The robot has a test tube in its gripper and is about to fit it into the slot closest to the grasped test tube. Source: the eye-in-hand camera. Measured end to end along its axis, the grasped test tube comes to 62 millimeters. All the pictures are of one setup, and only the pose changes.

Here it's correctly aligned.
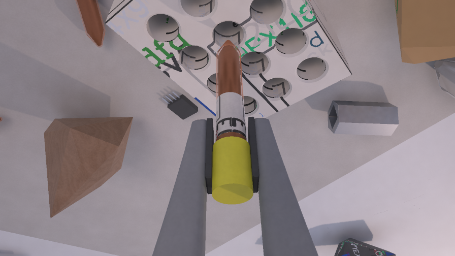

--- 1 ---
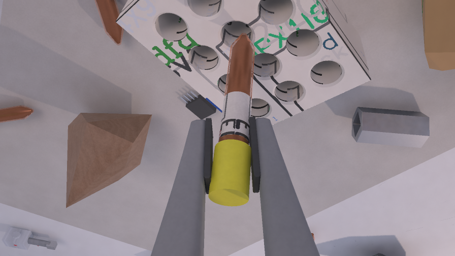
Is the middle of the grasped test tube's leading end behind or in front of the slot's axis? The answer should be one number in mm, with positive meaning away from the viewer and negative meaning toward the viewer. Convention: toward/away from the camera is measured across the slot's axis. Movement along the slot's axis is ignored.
-1.7
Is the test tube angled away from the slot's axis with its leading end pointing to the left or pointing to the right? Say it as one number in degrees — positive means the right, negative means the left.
-1
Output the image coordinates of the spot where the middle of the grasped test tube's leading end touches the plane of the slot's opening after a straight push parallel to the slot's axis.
[244, 33]

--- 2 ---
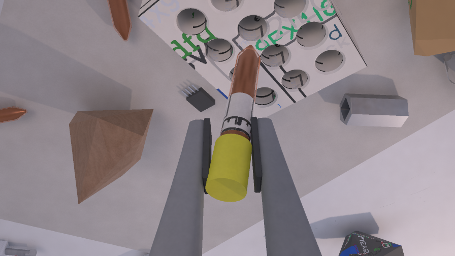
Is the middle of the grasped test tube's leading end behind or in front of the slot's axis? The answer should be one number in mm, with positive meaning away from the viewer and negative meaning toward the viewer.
-1.2
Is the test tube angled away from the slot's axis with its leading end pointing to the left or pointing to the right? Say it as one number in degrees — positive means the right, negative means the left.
9
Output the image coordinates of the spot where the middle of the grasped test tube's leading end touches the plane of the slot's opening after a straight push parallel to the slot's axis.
[248, 27]

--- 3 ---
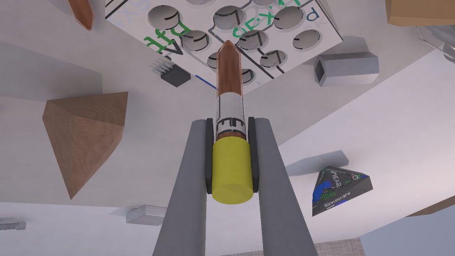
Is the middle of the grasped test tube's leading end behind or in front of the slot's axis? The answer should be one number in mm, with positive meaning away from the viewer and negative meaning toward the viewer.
0.4
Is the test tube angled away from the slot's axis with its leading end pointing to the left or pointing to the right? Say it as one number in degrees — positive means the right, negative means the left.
6
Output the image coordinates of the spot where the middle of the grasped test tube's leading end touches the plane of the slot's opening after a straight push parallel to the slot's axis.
[223, 21]

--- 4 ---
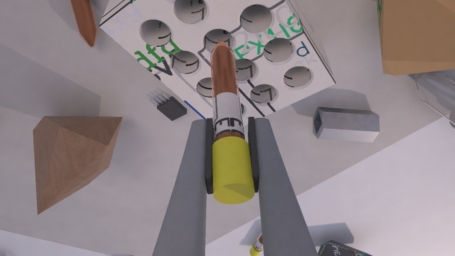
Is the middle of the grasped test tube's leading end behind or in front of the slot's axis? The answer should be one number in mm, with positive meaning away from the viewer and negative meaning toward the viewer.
-4.4
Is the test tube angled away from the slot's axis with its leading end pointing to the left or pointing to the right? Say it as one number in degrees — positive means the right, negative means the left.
-3
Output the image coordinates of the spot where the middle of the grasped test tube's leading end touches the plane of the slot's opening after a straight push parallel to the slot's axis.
[221, 33]

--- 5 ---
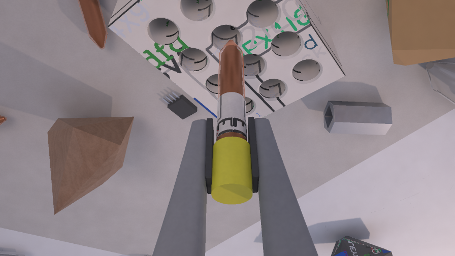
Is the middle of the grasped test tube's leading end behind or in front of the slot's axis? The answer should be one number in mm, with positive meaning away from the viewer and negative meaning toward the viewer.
-3.9
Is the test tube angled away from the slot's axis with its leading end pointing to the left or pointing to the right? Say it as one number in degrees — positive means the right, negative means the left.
1
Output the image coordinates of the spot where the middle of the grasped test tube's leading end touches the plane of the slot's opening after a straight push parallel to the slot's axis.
[230, 30]

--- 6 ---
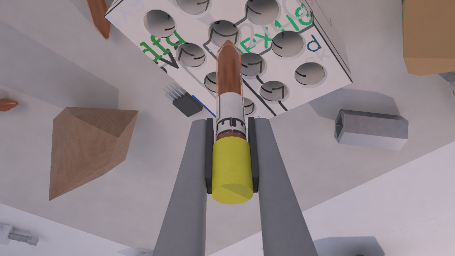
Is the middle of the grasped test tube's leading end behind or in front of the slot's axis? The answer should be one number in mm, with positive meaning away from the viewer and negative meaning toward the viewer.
0.2
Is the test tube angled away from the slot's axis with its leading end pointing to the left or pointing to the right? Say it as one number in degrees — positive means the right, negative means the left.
-7
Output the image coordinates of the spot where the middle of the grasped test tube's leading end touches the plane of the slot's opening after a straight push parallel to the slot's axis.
[229, 37]
